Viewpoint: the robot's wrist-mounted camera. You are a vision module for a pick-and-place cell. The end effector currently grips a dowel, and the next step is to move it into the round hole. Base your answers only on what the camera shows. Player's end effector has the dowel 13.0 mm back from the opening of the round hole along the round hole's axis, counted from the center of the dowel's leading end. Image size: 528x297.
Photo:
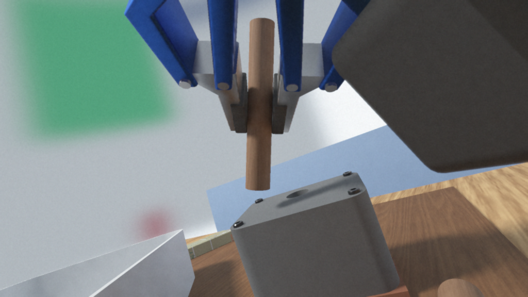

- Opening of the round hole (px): (297, 193)
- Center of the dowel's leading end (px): (257, 188)
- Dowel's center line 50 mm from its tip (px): (260, 95)
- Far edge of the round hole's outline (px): (295, 191)
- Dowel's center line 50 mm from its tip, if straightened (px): (226, 101)
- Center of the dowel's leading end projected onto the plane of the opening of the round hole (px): (265, 210)
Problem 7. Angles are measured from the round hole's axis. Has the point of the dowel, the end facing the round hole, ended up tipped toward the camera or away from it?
Away from it
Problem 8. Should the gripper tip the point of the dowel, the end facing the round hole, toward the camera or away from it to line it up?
Toward the camera
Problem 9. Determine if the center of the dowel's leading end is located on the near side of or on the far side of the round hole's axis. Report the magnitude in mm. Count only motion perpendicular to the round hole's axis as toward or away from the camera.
Unclear from this view: probably between 21.0 mm to the near side and 9.0 mm to the near side. I'd look again from closer, or from another side.
